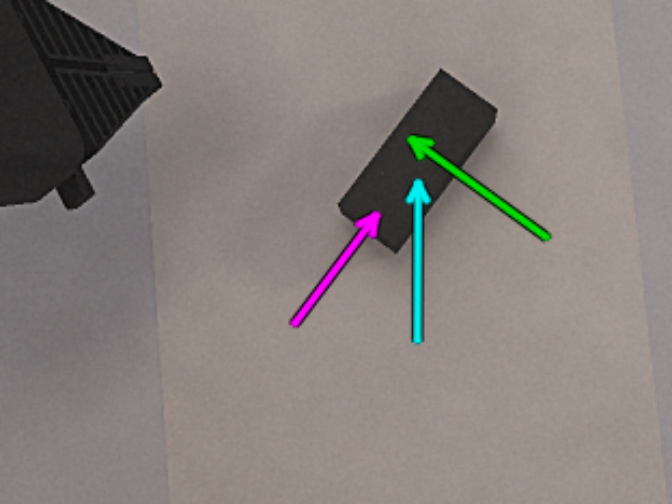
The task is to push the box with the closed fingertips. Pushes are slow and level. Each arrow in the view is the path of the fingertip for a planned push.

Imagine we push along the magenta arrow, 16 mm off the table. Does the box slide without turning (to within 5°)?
Yes.
